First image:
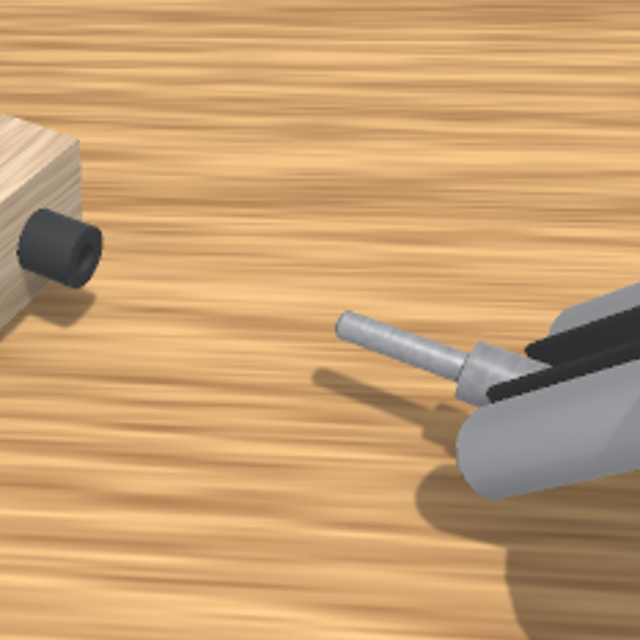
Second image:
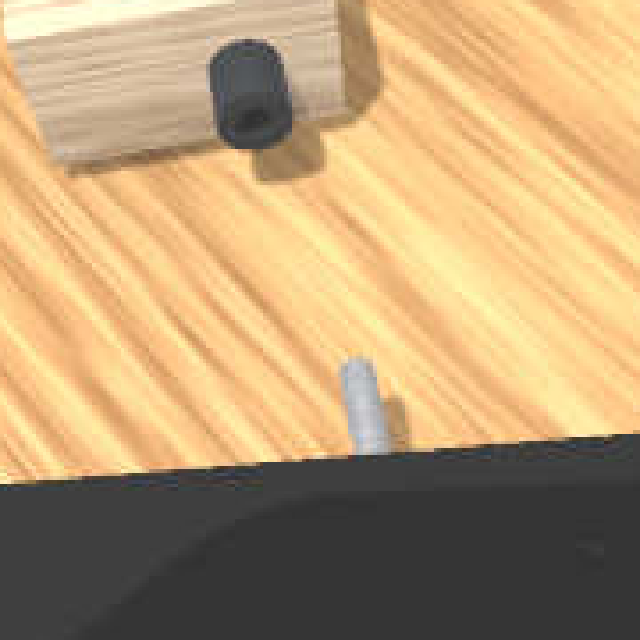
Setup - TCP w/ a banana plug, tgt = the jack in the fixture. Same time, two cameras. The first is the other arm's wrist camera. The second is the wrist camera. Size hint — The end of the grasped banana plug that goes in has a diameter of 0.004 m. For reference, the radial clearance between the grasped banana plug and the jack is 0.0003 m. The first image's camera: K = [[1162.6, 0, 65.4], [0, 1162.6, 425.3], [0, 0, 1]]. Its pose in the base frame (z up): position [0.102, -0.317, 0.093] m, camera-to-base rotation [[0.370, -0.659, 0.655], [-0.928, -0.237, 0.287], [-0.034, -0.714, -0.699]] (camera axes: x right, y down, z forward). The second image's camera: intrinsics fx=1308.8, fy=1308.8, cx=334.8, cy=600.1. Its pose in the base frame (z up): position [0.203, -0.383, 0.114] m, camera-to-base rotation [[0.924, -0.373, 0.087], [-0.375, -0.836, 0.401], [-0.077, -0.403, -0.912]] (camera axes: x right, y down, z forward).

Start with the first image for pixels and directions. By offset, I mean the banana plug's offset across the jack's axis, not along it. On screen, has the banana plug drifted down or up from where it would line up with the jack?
Up
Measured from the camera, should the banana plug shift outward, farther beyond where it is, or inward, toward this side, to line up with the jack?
Inward
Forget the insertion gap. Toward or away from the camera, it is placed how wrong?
Too far away from the camera
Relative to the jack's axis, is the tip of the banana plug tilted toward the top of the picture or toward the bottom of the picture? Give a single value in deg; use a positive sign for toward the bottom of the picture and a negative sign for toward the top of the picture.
-0.1
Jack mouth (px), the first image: [85, 257]
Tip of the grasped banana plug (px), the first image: [339, 322]
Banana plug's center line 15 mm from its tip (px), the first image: [445, 361]
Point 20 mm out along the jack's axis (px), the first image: [205, 303]
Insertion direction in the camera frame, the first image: [-0.82, -0.38, 0.42]
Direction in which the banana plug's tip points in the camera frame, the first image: [-0.82, -0.38, 0.43]
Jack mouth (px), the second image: [255, 123]
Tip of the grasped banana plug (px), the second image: [355, 365]
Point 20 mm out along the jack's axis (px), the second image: [279, 251]
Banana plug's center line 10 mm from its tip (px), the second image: [370, 441]
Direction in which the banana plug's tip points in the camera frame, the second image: [-0.16, -0.90, 0.41]
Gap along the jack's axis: 37.4 mm
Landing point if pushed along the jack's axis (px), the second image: [303, 114]
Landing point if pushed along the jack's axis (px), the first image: [107, 238]
